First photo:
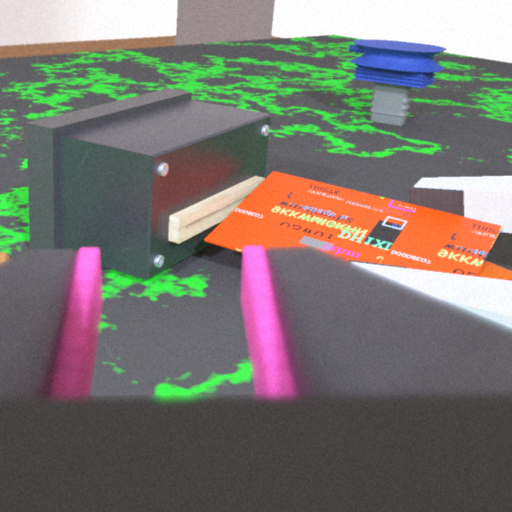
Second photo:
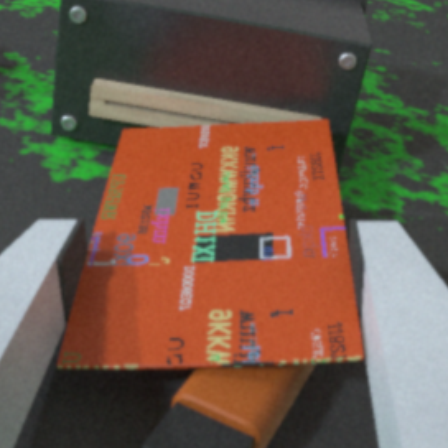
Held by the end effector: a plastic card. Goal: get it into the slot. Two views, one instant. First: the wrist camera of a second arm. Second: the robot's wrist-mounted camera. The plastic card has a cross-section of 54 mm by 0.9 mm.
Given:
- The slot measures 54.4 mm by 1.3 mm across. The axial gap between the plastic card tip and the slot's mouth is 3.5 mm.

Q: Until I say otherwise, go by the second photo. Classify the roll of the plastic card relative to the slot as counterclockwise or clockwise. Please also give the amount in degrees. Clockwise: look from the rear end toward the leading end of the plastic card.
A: counterclockwise, 13 degrees

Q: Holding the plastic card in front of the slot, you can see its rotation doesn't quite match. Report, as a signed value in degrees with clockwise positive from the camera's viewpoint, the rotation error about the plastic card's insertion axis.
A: -13 degrees

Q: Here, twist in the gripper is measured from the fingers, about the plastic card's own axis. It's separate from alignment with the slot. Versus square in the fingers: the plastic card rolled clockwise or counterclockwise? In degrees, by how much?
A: counterclockwise, 2 degrees

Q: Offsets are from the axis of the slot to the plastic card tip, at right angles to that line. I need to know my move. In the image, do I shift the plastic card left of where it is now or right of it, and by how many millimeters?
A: Left of it, 5.6 mm

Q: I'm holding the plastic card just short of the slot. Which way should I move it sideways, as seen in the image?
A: Left.

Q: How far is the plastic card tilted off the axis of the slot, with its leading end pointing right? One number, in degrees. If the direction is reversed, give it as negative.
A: -2

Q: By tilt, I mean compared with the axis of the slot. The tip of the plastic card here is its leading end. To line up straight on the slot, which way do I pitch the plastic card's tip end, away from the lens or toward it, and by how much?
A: Away from the lens, 2°

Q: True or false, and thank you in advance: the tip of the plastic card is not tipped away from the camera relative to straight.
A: True

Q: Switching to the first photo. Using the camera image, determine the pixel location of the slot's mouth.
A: (224, 208)

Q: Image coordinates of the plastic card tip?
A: (240, 203)

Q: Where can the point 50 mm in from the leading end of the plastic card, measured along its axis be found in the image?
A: (371, 238)

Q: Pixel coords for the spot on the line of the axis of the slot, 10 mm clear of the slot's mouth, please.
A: (248, 214)

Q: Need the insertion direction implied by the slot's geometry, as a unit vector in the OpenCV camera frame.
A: [-0.82, -0.26, 0.50]

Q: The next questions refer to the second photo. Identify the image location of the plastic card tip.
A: (224, 125)

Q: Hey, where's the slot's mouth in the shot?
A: (204, 119)

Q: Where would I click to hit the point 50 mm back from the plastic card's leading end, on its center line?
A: (216, 241)

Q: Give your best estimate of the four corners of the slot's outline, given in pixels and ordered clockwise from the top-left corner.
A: (108, 100), (301, 133), (300, 138), (108, 105)

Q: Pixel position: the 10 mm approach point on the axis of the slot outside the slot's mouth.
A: (201, 136)

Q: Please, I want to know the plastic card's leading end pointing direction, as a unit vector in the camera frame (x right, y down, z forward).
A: [-0.03, -0.51, 0.86]

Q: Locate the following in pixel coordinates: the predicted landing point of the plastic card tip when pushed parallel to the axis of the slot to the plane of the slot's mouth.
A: (225, 119)

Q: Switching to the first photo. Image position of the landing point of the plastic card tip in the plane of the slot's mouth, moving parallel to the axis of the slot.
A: (232, 201)

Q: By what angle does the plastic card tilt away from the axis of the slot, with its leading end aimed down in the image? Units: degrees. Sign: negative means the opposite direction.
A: -1
